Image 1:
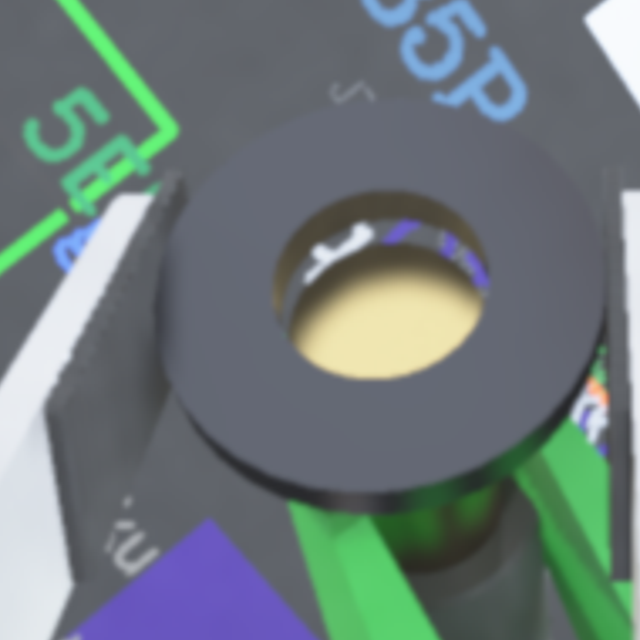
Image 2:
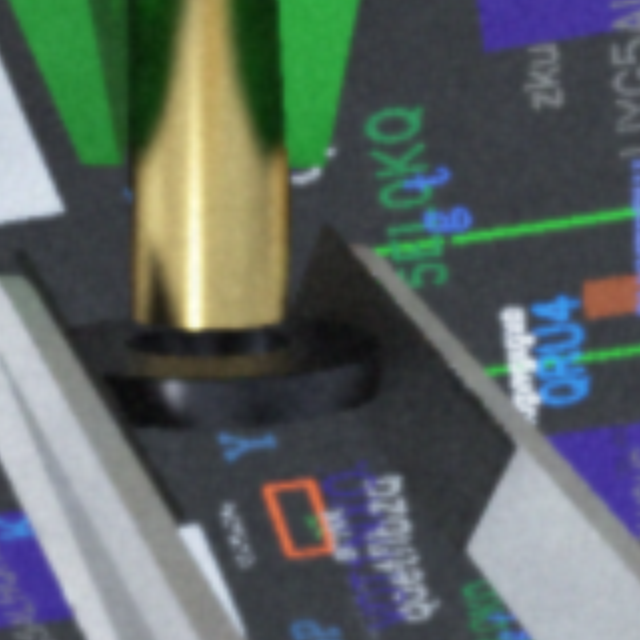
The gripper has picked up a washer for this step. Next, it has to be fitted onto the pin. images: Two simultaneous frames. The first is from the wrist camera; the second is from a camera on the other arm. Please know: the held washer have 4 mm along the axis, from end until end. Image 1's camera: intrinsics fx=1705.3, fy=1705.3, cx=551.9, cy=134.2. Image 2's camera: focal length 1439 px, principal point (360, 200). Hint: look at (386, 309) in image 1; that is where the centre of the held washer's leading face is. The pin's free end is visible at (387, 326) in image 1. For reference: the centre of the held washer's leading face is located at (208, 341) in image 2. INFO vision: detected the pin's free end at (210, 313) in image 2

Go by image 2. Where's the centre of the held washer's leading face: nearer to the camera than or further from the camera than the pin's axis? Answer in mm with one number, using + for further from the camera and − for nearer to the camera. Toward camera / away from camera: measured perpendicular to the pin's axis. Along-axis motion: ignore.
0
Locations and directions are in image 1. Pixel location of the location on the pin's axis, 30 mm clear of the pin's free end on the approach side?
(337, 87)
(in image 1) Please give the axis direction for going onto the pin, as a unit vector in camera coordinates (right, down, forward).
[0.02, 0.58, 0.81]
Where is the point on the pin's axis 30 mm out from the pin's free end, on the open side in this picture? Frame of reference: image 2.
(210, 622)
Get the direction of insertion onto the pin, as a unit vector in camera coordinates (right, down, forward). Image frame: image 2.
[0.01, -1.00, -0.10]
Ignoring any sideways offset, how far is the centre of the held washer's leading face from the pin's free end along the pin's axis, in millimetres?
3 mm
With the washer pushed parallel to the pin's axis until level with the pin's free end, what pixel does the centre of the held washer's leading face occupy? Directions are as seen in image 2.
(208, 314)
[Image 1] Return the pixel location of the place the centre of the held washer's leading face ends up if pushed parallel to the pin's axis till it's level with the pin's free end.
(390, 326)
